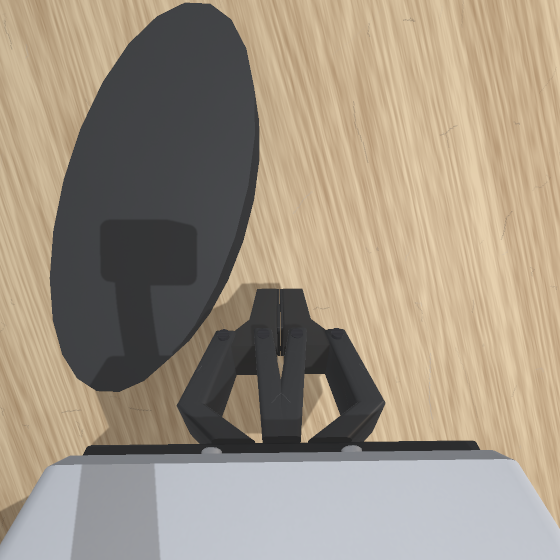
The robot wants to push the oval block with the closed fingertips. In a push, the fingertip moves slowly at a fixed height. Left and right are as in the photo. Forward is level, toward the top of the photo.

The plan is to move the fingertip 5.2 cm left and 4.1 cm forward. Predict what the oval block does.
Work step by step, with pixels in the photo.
The push goes from (279, 303) to (171, 217).
In the photo, it goes mostly left.
The center of mass is at (163, 213). Projected to the push's height, it's at (155, 210).
The push's line passes through the center of mass.
Pushing left, through the center of mass, slides it with almost no turn.
Answer: It slides along with almost no turn.
